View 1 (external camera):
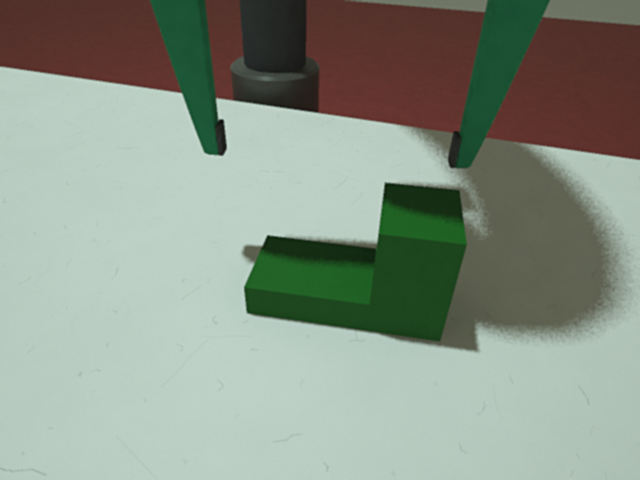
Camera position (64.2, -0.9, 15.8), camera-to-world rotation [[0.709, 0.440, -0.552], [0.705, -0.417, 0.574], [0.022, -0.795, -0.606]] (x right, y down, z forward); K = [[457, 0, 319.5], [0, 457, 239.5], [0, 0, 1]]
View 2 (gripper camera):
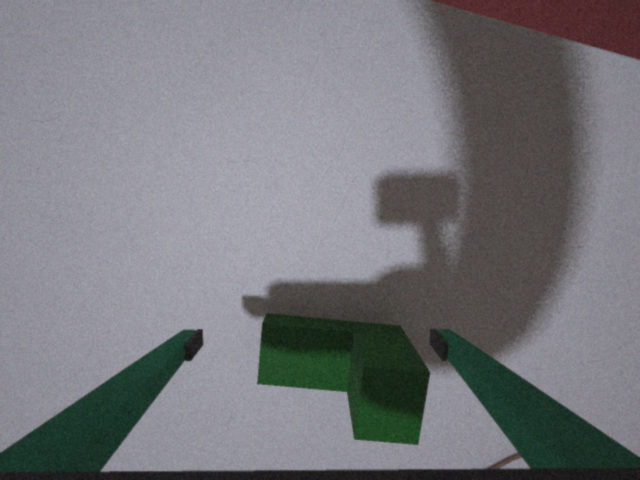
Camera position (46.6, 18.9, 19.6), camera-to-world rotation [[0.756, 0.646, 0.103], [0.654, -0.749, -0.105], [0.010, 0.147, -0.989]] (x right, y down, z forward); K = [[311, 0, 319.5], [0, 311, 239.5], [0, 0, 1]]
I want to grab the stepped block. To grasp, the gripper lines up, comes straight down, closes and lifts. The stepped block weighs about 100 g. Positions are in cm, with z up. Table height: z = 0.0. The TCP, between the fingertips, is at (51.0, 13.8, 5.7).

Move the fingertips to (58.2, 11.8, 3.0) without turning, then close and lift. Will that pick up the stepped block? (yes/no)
no

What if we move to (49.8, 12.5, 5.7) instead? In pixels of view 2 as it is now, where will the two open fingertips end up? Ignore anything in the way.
(166, 341) and (392, 340)

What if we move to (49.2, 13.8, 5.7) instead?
(173, 313) and (402, 313)

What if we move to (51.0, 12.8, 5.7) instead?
(190, 352) and (414, 351)

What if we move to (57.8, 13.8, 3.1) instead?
(313, 389) and (498, 388)

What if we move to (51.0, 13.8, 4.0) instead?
(215, 322) and (418, 321)

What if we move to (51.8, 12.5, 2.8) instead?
(219, 338) and (405, 338)

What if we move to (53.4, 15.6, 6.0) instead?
(266, 345) and (495, 345)
